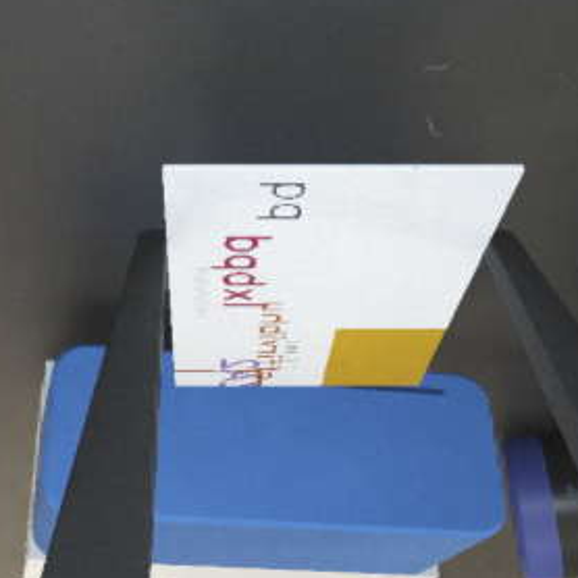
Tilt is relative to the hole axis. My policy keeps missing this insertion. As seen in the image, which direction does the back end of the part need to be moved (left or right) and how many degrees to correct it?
Right, 11 degrees

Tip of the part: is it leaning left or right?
Right.

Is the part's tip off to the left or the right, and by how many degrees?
The right, 11°

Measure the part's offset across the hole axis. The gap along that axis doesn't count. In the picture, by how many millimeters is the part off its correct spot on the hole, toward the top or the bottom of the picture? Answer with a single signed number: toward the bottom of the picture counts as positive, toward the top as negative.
+14.2 mm

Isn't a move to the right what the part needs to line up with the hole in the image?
Yes
